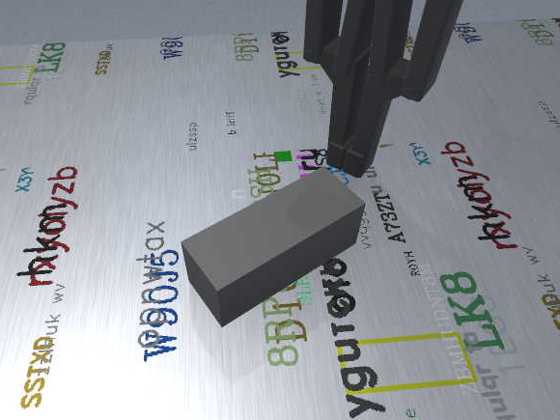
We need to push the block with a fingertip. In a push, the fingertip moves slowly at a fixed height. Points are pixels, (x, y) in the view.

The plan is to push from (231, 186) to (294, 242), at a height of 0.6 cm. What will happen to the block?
It slides, and turns clockwise by about 40° (seen from above).
